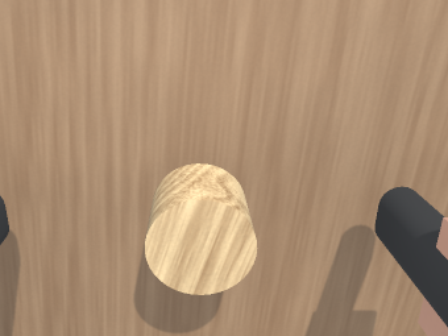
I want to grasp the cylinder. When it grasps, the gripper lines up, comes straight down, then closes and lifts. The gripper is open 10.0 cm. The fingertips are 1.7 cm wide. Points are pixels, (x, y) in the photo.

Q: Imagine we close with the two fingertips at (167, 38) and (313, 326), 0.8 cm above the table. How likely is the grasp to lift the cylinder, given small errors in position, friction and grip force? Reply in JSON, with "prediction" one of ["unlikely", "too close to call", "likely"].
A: {"prediction": "too close to call"}
